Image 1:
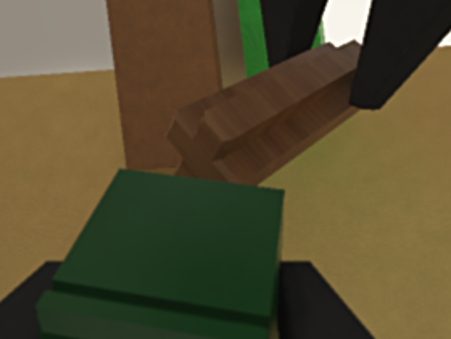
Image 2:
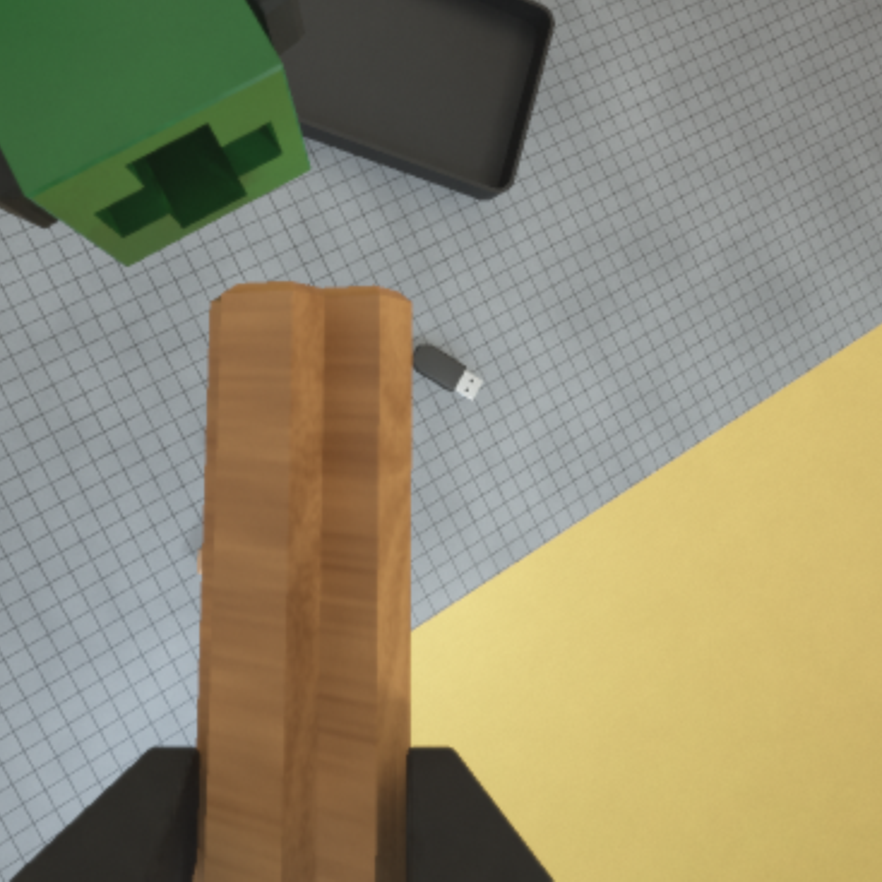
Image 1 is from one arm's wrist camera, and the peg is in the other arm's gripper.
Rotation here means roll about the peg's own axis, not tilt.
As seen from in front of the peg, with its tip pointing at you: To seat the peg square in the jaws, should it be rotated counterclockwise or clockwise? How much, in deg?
Counterclockwise, 25 degrees
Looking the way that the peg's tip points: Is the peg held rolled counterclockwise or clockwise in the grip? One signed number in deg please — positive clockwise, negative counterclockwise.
-25
